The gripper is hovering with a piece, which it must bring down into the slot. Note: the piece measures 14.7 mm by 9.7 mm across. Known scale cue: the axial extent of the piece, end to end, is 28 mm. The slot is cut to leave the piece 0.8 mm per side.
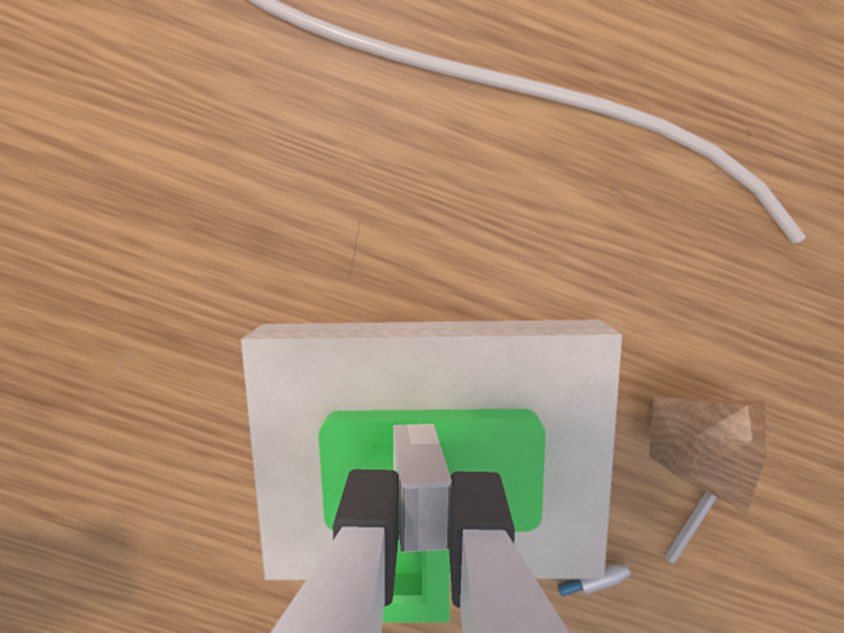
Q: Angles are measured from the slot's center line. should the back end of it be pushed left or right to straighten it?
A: left

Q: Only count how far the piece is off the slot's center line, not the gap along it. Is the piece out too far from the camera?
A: No

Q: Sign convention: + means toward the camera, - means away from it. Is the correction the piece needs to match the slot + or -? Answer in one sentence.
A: The correction is -.

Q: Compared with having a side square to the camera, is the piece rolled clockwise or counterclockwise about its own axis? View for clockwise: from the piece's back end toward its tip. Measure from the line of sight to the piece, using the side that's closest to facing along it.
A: Clockwise

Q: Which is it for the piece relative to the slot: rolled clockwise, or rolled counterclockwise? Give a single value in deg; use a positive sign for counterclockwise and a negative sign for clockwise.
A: -2

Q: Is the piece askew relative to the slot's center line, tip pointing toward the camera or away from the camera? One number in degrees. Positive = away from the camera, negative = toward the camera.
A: 1

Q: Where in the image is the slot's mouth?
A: (401, 574)

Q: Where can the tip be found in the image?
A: (413, 451)

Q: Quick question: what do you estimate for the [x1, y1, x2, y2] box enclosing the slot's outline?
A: [380, 549, 422, 599]

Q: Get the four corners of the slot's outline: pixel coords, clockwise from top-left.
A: (380, 549), (421, 549), (422, 599), (382, 599)

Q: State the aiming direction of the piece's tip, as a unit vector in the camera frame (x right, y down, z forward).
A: [-0.11, -0.20, 0.97]

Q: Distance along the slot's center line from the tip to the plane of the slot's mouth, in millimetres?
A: 7 mm

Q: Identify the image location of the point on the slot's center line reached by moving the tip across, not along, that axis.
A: (400, 594)

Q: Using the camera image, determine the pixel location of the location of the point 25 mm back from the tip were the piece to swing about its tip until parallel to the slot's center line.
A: (409, 512)
